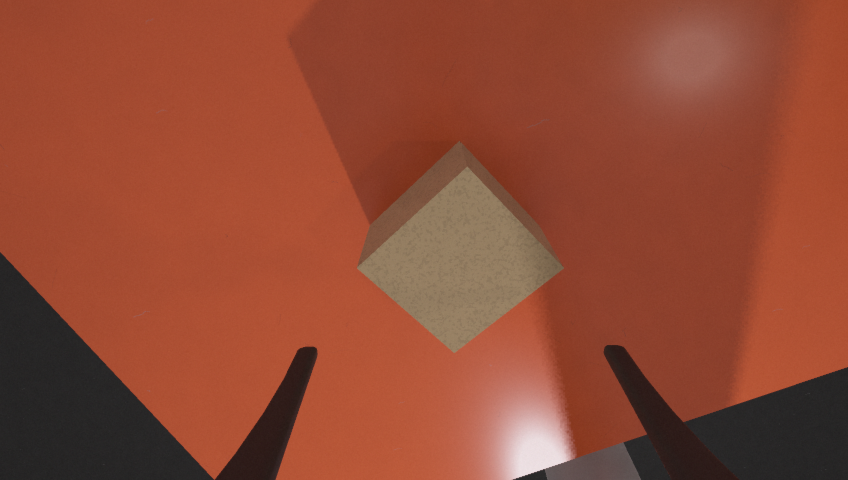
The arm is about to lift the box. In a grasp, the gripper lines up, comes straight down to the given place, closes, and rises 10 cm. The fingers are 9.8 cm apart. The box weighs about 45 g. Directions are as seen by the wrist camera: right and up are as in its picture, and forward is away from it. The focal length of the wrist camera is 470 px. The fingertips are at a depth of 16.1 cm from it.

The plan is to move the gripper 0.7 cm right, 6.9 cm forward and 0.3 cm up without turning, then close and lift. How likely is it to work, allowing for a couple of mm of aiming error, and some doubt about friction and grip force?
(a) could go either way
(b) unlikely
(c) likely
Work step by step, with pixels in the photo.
Open fingertips: (363, 312) and (564, 310)
Their height above the table: 2.7 cm
Way in: clear.
The fingers overlap it by 2.1 cm from their tips.
They meet a corner or a slope.
That's too steep for friction to hold.
Answer: b

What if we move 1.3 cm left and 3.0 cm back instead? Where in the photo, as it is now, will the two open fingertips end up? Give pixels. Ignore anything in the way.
(245, 377) and (596, 375)

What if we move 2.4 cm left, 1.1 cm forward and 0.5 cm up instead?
(258, 329) and (524, 328)

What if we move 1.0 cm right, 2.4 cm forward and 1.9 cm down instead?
(356, 386) and (605, 385)

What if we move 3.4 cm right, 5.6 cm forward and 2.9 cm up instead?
(418, 260) and (631, 259)

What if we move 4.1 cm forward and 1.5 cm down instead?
(339, 364) and (567, 362)

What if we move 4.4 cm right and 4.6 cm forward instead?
(441, 327) and (664, 325)

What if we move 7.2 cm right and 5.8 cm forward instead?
(500, 322) and (712, 321)

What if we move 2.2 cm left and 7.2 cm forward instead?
(306, 317) and (503, 315)
